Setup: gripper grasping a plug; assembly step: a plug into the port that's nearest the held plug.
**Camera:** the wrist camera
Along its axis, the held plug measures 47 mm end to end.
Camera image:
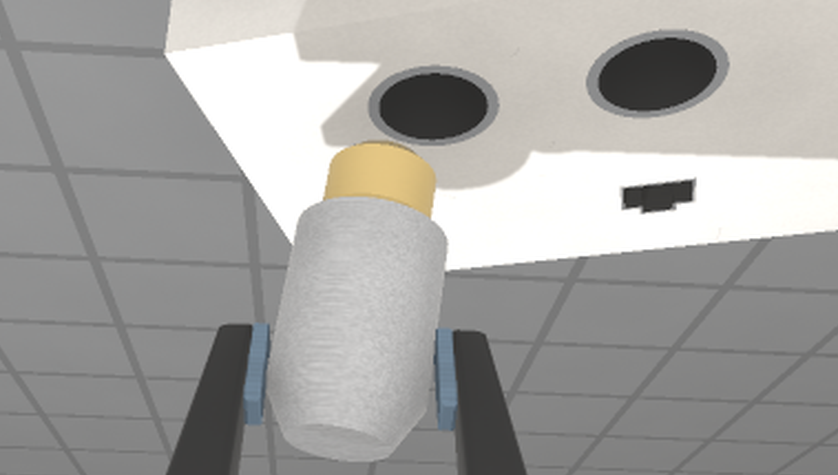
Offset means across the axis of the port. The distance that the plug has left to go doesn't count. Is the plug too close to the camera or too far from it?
Too far
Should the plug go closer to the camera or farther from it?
Closer
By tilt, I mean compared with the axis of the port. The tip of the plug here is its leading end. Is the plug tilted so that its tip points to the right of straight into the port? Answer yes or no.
yes
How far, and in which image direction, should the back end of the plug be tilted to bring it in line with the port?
7° to the right
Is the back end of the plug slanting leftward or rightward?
It slants leftward.
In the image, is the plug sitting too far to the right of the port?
No
